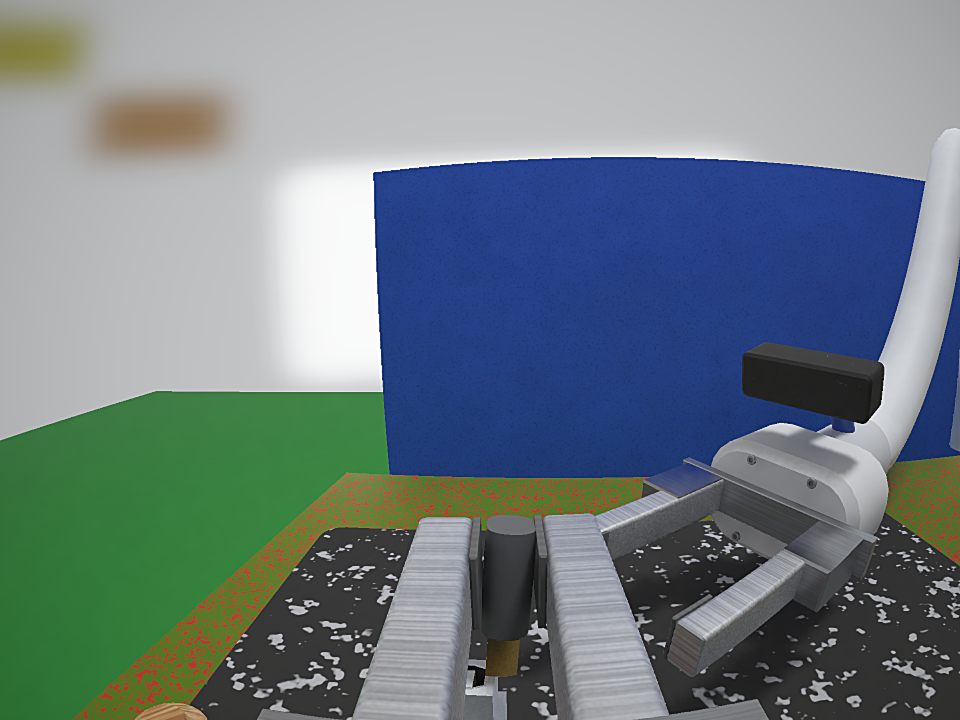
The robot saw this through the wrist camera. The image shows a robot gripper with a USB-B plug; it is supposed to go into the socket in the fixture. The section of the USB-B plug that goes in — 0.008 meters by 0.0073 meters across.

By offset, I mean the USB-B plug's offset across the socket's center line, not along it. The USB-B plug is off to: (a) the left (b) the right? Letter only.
b

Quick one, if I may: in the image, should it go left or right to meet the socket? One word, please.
left

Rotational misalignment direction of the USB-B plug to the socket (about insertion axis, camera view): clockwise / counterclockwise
counterclockwise

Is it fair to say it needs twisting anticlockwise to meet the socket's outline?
No

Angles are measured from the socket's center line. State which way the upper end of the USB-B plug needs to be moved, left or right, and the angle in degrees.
Left, 5 degrees

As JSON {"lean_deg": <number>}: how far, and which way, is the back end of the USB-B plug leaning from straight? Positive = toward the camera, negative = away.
{"lean_deg": -7}
